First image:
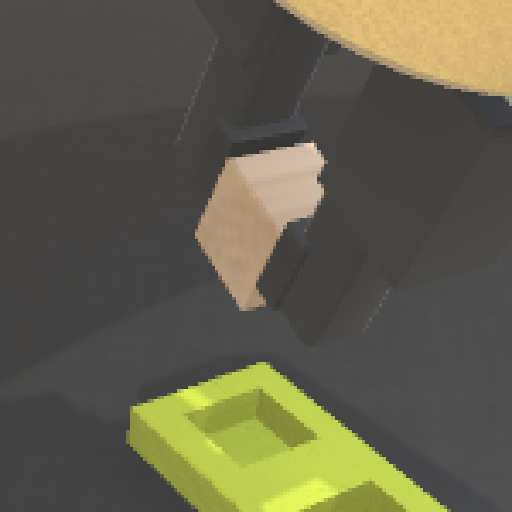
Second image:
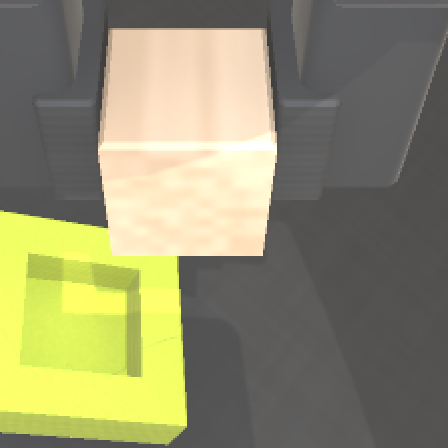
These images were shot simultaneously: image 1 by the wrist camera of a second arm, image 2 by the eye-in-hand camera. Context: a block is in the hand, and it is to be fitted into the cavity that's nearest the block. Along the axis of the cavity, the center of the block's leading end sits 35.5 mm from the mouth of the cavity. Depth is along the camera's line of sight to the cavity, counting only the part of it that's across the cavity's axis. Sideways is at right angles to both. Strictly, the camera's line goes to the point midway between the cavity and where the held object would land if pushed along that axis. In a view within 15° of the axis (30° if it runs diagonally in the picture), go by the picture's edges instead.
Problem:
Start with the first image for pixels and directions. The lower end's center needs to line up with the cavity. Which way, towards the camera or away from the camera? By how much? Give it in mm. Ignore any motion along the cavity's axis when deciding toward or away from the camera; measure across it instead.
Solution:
towards, 3 mm
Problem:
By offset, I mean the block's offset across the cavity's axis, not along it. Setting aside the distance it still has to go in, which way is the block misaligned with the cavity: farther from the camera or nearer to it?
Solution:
Farther
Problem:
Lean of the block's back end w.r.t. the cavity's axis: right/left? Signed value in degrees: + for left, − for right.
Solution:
-14
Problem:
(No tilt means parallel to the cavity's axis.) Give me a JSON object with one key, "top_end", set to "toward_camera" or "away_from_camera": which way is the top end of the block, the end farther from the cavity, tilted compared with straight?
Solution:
{"top_end": "toward_camera"}
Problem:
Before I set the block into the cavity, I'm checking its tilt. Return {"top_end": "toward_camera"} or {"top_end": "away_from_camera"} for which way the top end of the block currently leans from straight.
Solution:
{"top_end": "toward_camera"}
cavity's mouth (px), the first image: (251, 426)
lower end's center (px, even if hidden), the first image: (258, 264)
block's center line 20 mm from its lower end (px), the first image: (293, 193)
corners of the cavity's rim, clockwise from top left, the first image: (182, 414), (259, 387), (319, 437), (241, 468)
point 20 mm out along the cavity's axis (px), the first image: (262, 342)
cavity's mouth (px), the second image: (84, 313)
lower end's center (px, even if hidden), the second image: (187, 197)
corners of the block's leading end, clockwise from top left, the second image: (124, 146), (250, 146), (257, 253), (117, 253)
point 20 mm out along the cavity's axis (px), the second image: (122, 251)
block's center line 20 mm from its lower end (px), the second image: (187, 93)
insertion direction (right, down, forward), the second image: [-0.37, 0.60, 0.71]
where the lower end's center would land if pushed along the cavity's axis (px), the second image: (107, 316)
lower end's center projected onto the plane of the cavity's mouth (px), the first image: (239, 415)
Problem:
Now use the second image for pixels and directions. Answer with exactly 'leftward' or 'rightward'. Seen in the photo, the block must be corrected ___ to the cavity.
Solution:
leftward
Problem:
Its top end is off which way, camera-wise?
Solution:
Toward the camera.
